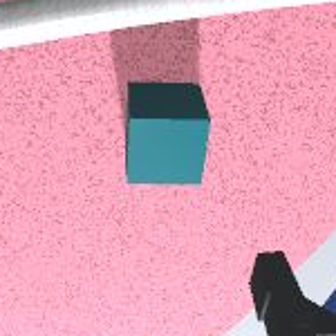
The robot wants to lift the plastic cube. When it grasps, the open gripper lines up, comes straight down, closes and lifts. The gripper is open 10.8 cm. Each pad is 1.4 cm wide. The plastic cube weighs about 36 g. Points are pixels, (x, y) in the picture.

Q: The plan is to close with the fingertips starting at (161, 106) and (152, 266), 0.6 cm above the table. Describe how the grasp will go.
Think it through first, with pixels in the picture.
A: Way in: a finger hits the plastic cube at (150, 136).
Answer: A finger hits the plastic cube on the way in.
